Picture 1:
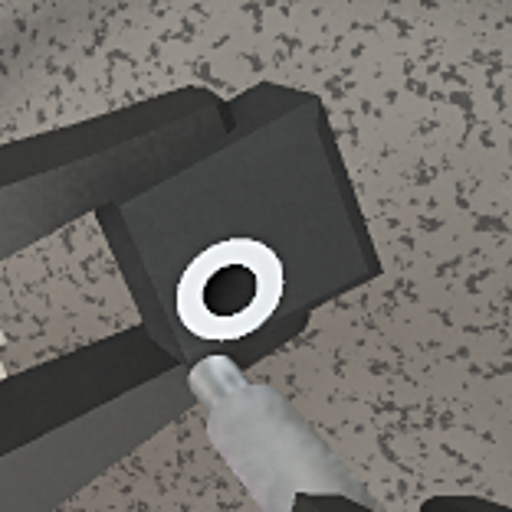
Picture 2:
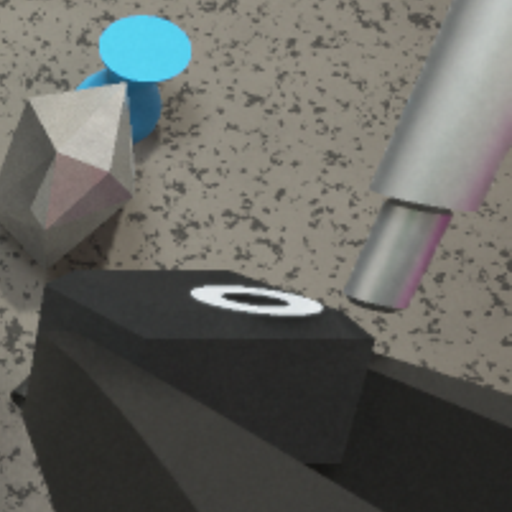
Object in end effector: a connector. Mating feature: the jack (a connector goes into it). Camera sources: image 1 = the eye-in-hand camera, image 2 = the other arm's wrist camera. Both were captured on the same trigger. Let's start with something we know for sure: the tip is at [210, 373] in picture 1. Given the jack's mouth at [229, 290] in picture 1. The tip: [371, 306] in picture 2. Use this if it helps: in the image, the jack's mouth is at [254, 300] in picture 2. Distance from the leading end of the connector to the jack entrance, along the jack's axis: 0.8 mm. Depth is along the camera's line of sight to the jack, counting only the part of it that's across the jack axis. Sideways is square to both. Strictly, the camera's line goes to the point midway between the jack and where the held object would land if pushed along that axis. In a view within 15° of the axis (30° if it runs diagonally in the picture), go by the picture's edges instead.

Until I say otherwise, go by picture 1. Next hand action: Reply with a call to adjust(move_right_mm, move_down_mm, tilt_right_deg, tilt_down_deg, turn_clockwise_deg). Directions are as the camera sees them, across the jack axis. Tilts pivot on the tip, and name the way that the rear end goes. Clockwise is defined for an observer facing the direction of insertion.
adjust(0.6, -9.7, 0, -8, 0)
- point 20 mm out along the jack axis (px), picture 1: [314, 344]
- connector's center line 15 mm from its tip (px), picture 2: [441, 157]
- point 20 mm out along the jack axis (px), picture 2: [300, 105]
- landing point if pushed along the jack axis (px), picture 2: [369, 314]
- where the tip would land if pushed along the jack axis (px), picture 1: [207, 371]
